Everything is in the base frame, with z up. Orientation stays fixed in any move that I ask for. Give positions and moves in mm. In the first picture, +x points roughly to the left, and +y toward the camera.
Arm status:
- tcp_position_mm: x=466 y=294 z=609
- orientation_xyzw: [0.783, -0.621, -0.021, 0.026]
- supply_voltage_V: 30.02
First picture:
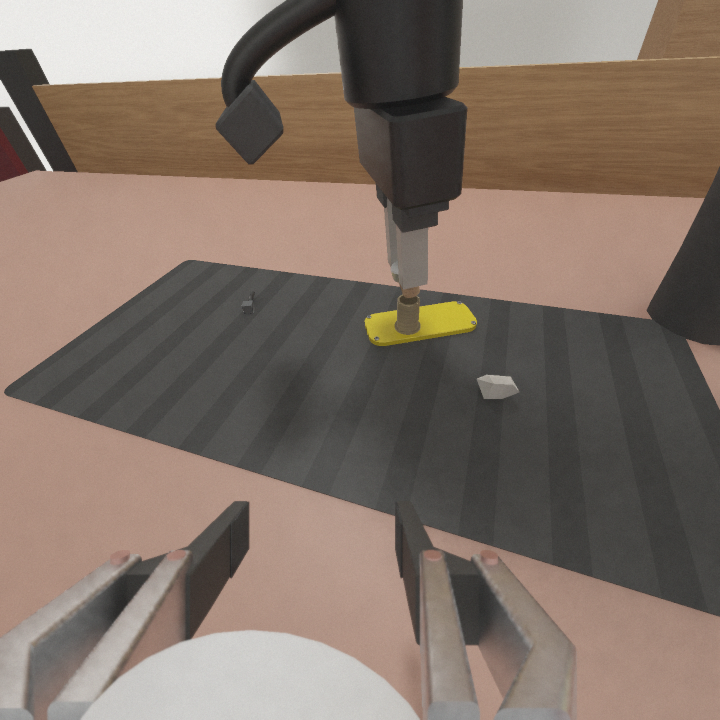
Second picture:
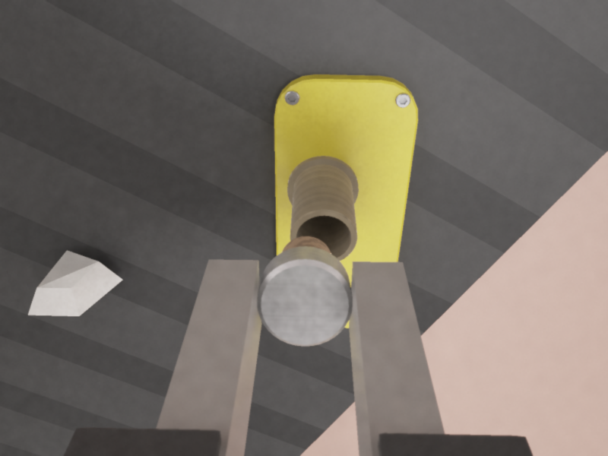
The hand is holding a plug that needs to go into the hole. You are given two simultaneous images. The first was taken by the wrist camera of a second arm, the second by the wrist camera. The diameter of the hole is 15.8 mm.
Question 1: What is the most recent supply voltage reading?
30.02 V
